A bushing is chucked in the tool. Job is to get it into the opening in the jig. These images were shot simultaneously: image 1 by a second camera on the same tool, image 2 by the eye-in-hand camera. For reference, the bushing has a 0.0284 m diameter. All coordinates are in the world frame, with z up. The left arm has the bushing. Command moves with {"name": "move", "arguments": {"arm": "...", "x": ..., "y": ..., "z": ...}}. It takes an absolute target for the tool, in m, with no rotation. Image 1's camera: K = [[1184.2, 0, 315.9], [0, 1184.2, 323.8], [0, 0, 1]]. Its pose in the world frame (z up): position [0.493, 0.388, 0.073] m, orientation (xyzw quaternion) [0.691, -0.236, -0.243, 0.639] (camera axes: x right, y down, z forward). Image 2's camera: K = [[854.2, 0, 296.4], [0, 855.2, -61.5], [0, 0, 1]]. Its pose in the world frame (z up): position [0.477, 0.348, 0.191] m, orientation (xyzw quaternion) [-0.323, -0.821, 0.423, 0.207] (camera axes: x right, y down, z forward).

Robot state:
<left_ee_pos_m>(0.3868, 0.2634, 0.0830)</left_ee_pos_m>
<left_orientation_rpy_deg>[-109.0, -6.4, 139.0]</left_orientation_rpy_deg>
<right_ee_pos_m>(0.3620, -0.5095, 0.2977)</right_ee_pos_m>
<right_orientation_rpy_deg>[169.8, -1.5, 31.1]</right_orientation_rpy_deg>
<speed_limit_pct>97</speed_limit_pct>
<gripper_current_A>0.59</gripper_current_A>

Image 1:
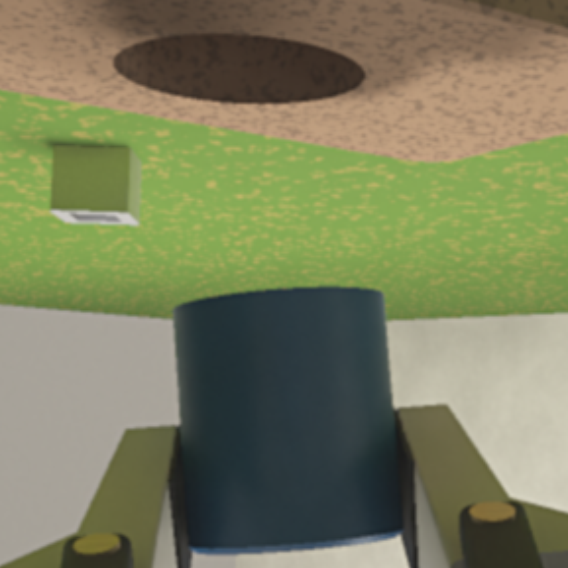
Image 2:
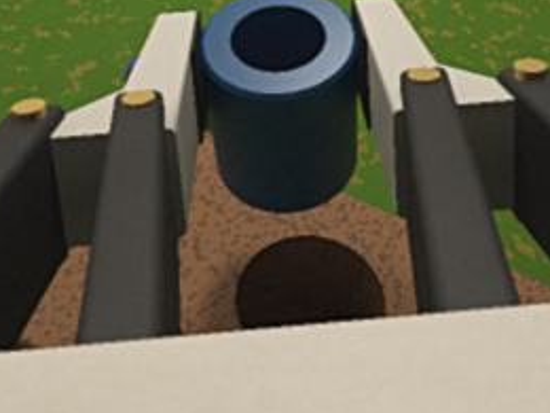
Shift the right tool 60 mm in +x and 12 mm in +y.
{"name": "move", "arguments": {"arm": "right", "x": 0.4220, "y": -0.4975, "z": 0.2977}}
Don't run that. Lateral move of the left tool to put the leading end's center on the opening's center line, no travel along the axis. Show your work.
Now at (0.3868, 0.2634, 0.0830)
Move by (0.0054, 0.0148, 0.0000)
x: 0.3868 + 0.0054 = 0.3922
y: 0.2634 + 0.0148 = 0.2782
z: 0.0830 + 0.0000 = 0.0830
Final answer: {"name": "move", "arguments": {"arm": "left", "x": 0.3922, "y": 0.2782, "z": 0.0830}}
